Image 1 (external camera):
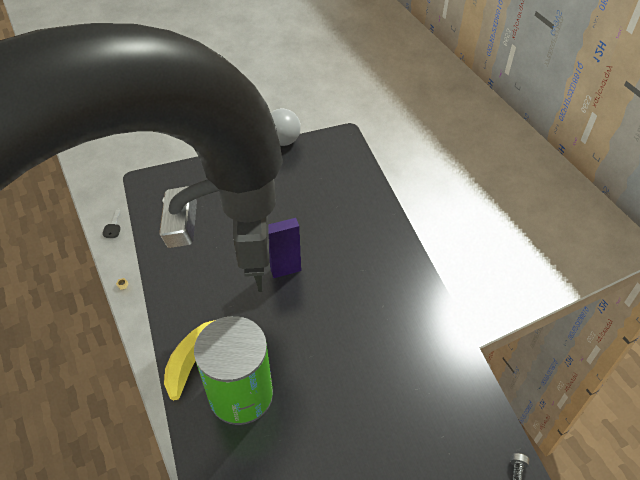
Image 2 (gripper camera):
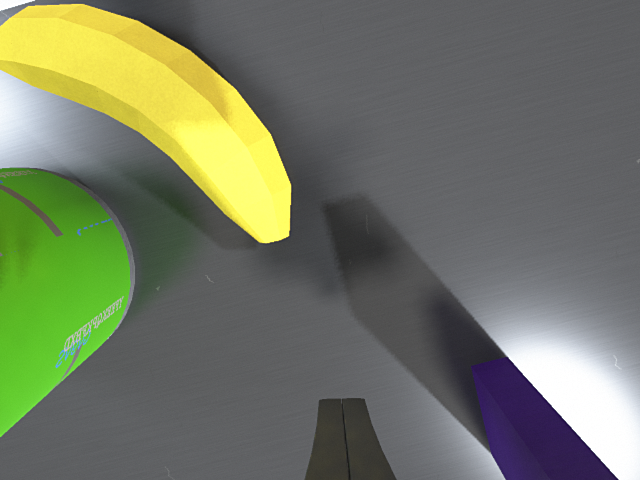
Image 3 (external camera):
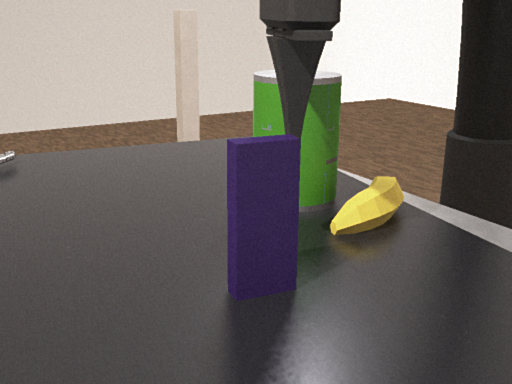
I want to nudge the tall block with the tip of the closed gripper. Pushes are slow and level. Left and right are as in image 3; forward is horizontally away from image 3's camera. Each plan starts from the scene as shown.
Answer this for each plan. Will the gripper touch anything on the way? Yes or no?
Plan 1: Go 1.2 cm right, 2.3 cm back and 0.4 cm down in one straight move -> No
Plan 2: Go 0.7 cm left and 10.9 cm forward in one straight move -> Yes
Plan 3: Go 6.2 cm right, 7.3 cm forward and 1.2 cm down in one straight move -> No
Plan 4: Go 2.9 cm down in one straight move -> No
